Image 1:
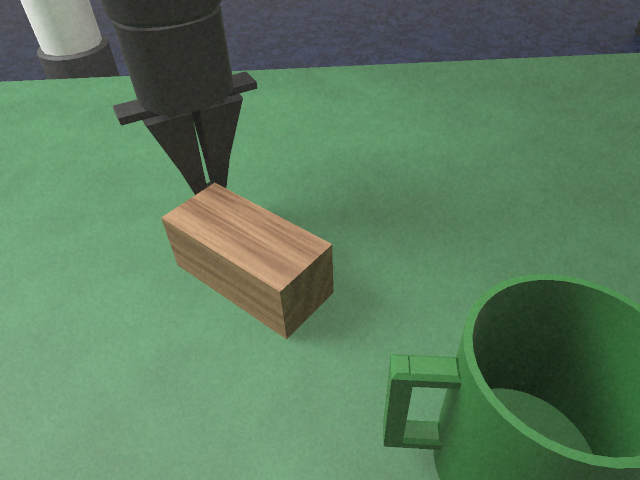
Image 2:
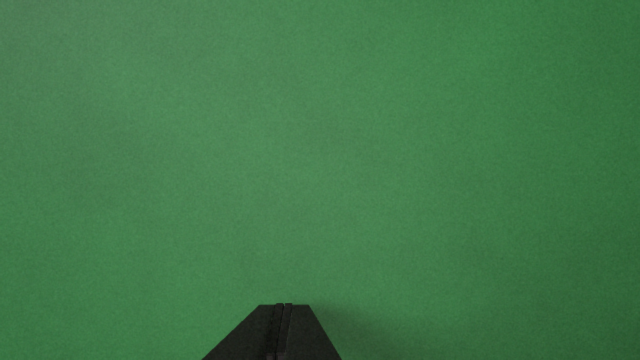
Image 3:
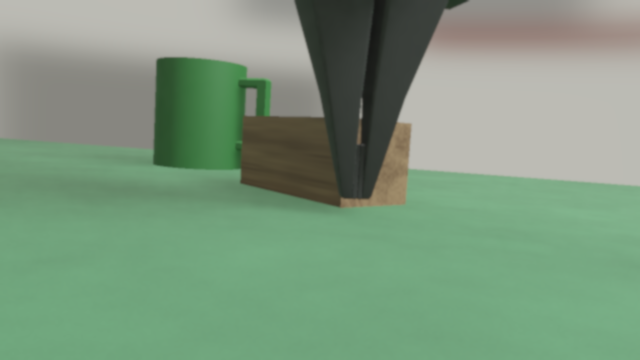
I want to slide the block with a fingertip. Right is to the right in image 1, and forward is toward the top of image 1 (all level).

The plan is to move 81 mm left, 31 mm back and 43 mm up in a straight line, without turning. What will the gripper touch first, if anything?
Nothing
